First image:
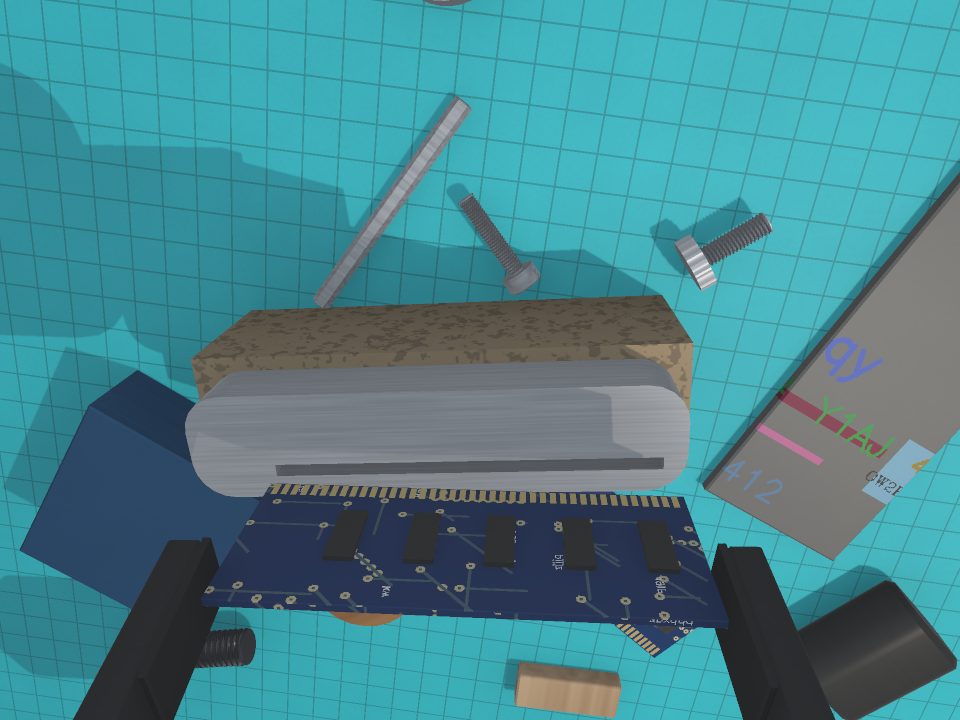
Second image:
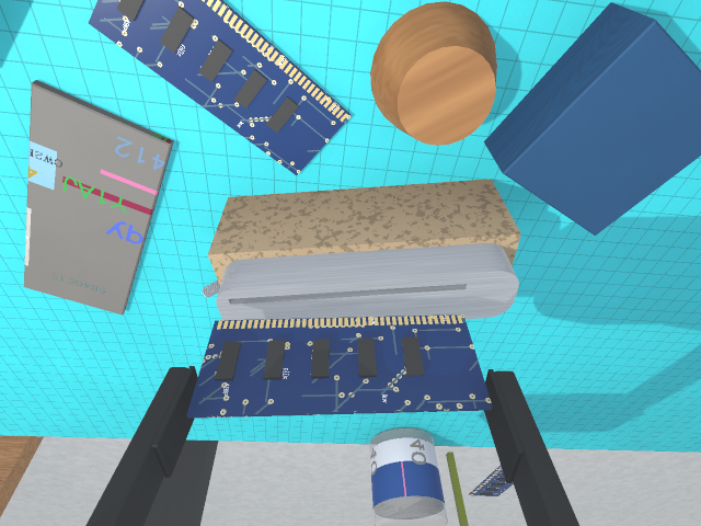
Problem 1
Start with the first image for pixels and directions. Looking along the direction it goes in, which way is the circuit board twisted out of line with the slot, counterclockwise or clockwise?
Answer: It's twisted 3° clockwise out of line.

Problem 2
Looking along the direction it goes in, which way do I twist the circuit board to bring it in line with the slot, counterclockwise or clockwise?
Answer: Twist it 3° counterclockwise.

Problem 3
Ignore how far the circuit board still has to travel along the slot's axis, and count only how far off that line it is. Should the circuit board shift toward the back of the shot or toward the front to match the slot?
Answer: Toward the back

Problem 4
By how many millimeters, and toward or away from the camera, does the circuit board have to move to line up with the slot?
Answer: 1 mm away from the camera.

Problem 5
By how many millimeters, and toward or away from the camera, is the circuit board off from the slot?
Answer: 1 mm toward the camera.

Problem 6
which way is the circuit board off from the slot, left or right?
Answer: right
